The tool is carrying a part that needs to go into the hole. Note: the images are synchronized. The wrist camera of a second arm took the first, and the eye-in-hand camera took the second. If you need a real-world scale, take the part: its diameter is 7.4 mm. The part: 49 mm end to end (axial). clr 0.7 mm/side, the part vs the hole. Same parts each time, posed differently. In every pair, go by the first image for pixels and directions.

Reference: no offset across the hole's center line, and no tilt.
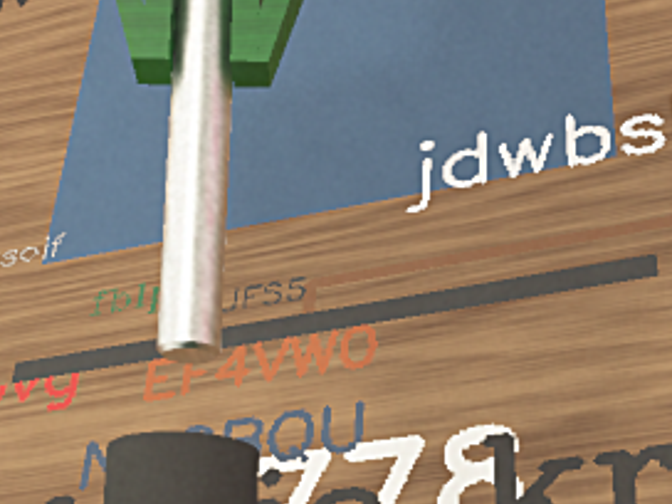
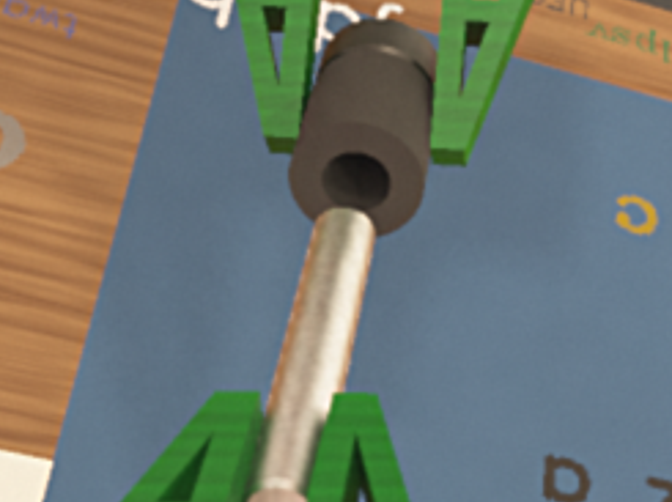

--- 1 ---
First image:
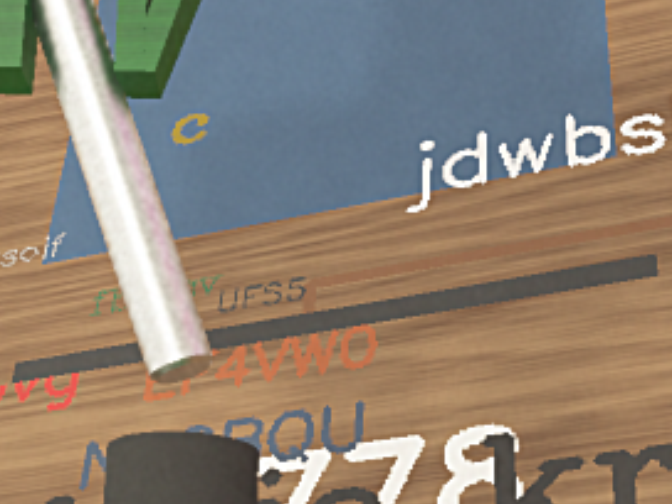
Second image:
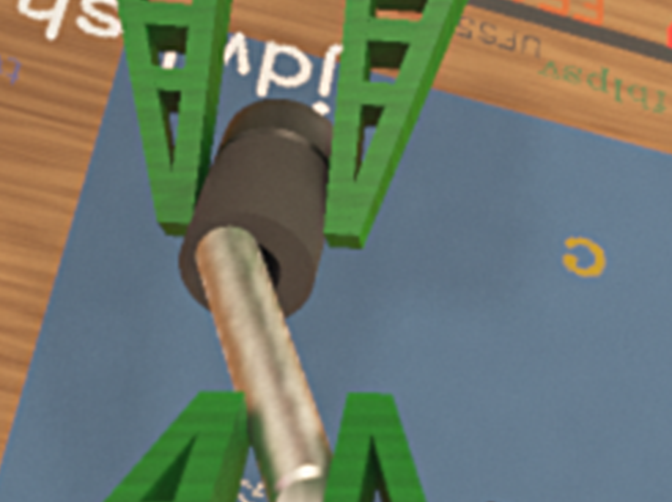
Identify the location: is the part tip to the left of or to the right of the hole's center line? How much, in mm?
0.5 mm left
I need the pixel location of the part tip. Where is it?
x=183, y=373
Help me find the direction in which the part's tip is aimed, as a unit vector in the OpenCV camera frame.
[0.33, 0.92, -0.20]
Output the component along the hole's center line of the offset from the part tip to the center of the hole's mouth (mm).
6.9

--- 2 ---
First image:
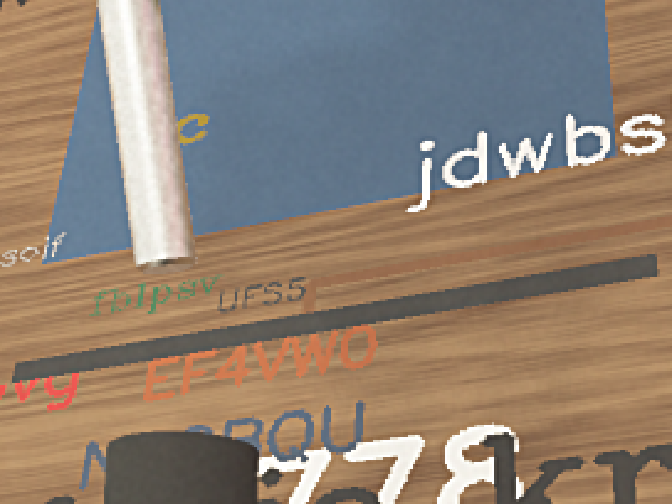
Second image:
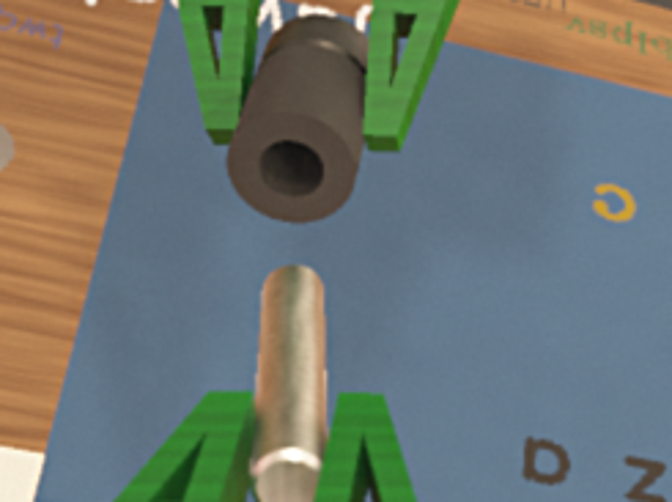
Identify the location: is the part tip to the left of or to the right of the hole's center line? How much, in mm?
3.0 mm left
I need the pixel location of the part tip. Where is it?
x=167, y=269
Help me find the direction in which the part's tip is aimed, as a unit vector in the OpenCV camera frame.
[0.15, 0.99, -0.06]
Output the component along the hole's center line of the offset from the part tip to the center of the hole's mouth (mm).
23.4

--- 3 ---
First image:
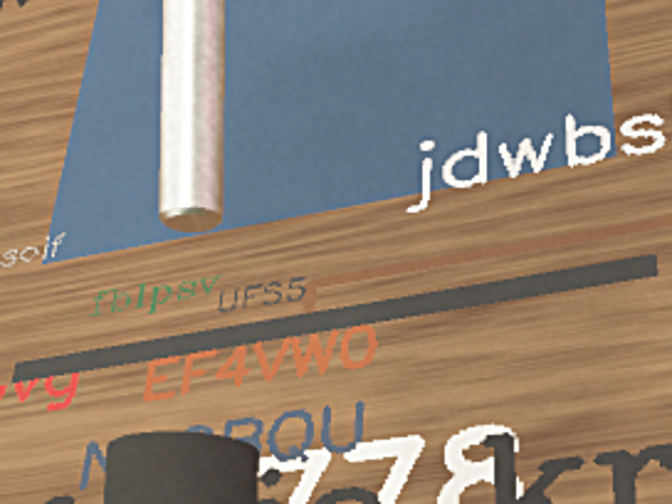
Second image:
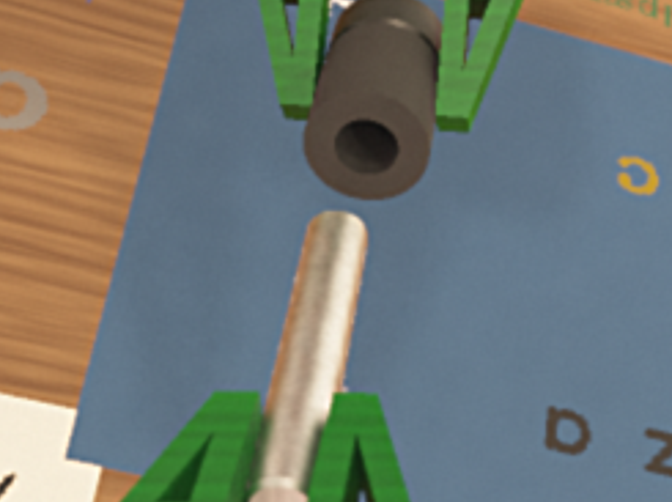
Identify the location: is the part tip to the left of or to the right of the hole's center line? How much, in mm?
0.5 mm left
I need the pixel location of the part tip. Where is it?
x=190, y=223
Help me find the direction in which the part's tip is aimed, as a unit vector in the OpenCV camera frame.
[0.02, 0.97, -0.24]
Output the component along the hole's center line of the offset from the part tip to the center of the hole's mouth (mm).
26.3
